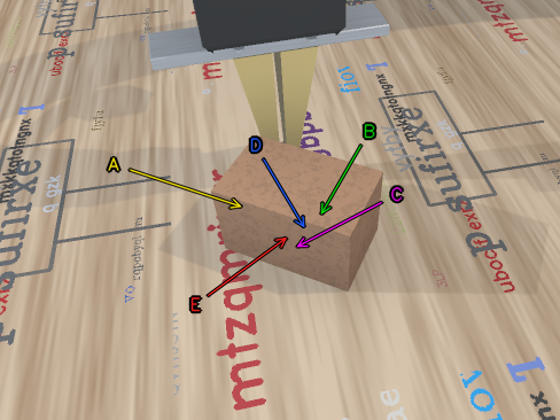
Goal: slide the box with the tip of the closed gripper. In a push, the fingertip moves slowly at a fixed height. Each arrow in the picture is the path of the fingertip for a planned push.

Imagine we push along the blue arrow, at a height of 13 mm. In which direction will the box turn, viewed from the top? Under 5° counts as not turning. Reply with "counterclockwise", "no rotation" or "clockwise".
counterclockwise
